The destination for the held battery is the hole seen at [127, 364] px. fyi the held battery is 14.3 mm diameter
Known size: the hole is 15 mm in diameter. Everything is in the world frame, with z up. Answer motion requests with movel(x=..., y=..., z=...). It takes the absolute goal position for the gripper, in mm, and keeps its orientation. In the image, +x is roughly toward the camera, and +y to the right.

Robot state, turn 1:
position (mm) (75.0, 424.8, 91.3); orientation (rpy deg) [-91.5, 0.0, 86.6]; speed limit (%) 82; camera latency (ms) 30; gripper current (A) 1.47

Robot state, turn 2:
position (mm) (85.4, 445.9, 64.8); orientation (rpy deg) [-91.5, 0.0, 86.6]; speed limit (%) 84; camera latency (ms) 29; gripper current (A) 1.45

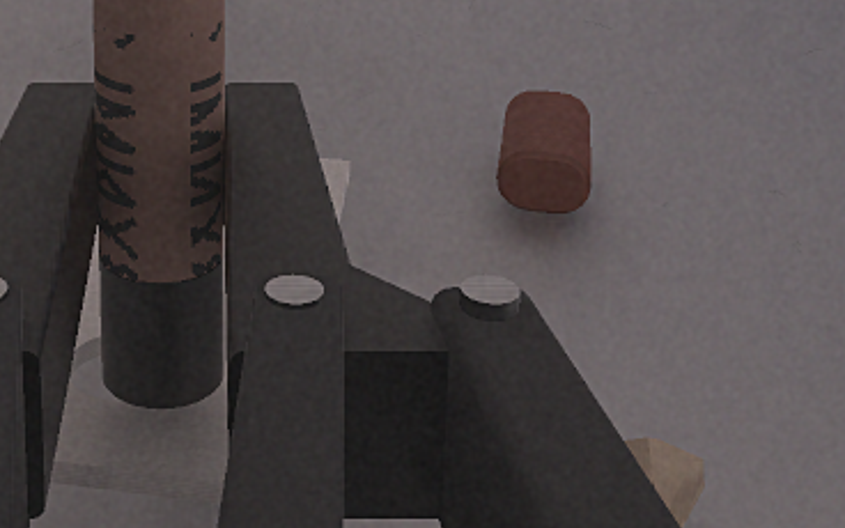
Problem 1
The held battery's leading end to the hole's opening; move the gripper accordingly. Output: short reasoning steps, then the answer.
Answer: Now at (85.4, 445.9, 64.8)
Move by (-8.4, -4.3, -3.9)
x: 85.4 - 8.4 = 77.0
y: 445.9 - 4.3 = 441.6
z: 64.8 - 3.9 = 60.9
Answer: movel(x=77.0, y=441.6, z=60.9)

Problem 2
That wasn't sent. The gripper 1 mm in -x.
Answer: movel(x=84.4, y=445.9, z=64.8)

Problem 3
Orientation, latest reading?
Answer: [-91.5, 0.0, 86.6]

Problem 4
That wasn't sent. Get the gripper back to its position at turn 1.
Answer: movel(x=75.0, y=424.8, z=91.3)
